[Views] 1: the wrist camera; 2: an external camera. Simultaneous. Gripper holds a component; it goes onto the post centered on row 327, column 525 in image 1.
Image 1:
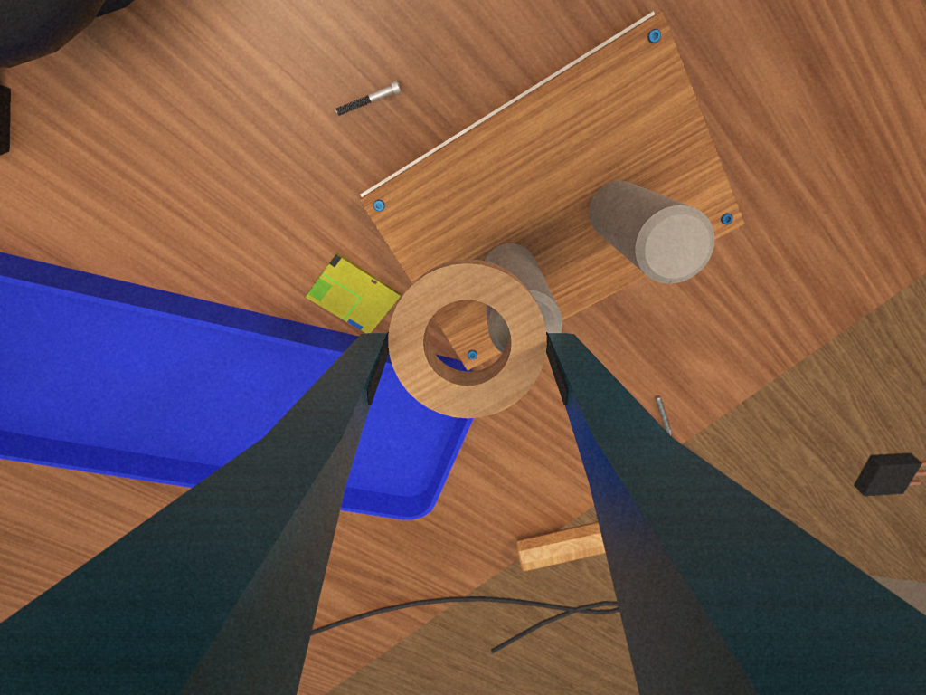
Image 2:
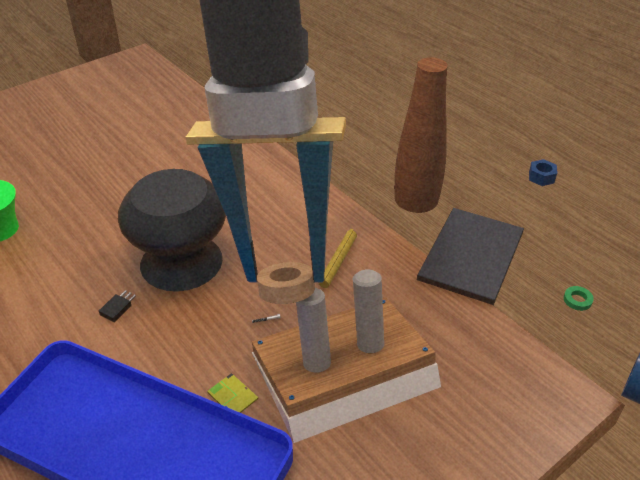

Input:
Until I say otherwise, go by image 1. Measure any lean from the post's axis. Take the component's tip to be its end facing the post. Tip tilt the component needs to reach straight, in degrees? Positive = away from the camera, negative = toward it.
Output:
-8.5°
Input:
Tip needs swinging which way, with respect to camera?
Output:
Toward the camera.
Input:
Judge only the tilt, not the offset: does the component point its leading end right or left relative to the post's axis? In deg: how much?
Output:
Right, 0.2 deg
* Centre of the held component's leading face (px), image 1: [468, 332]
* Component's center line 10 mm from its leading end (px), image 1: [467, 340]
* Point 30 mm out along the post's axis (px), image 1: [538, 373]
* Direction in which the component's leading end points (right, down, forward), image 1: [0.03, -0.24, 0.97]
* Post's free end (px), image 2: [309, 294]
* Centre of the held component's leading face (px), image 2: [287, 290]
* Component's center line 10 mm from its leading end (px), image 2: [285, 278]
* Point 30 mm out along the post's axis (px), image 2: [305, 258]
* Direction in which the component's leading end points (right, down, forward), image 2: [0.09, 0.92, 0.39]
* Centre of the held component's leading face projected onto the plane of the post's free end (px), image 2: [287, 294]
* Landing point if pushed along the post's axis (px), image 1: [468, 328]
